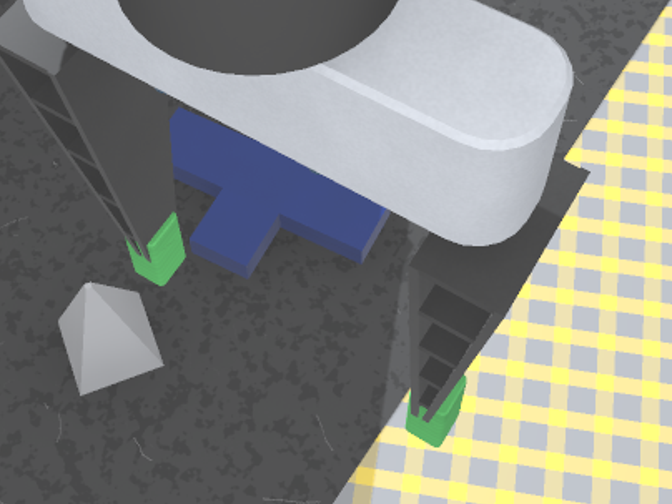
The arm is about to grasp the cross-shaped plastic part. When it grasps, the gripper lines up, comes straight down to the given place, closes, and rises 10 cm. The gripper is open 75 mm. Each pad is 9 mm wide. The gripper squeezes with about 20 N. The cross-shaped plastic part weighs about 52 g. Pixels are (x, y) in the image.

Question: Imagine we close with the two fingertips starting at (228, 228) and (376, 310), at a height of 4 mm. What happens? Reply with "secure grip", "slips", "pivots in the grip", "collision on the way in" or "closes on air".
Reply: collision on the way in
